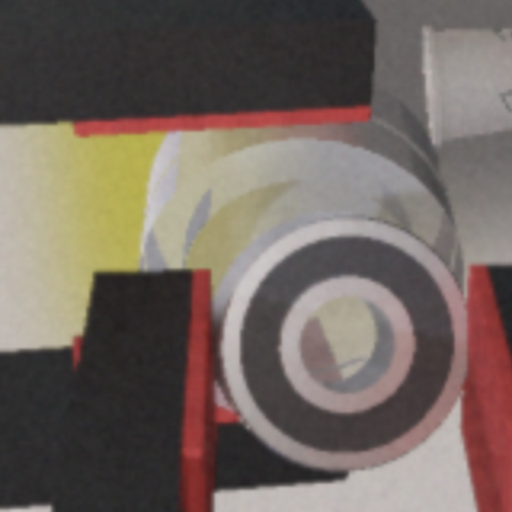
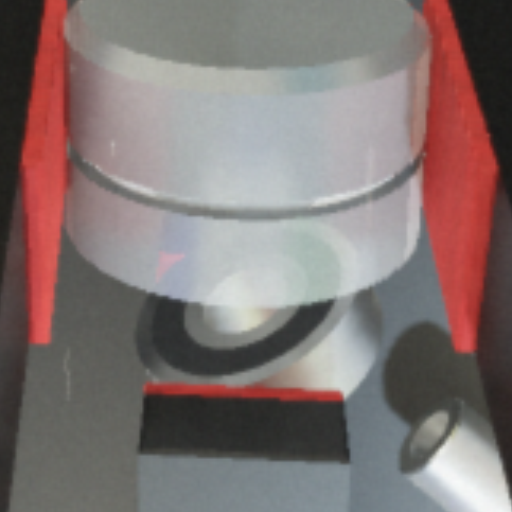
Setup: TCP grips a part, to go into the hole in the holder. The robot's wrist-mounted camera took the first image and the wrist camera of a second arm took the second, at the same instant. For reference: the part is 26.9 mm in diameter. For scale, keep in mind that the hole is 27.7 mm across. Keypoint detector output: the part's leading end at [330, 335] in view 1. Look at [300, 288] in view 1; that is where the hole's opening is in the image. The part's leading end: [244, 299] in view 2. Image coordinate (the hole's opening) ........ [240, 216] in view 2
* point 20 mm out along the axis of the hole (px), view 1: [305, 382]
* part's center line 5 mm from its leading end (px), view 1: [340, 340]
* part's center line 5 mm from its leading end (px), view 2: [261, 330]
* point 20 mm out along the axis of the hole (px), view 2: [236, 377]
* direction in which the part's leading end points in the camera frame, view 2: [-0.42, -0.80, -0.43]
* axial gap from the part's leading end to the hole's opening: 12 mm
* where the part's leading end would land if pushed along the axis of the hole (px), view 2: [247, 204]
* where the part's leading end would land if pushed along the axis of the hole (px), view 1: [325, 282]

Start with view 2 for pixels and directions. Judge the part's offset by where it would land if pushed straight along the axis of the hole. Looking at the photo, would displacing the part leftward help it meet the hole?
Yes

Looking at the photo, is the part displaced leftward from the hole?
No

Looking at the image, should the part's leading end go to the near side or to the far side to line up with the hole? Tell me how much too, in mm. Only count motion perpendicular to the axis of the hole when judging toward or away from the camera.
3 mm to the near side

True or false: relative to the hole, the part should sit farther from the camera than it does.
False

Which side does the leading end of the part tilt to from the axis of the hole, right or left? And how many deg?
23° left

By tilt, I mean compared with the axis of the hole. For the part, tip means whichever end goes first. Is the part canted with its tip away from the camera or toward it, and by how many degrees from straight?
Tip toward the camera, 11°

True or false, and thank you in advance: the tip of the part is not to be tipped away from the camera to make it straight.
False
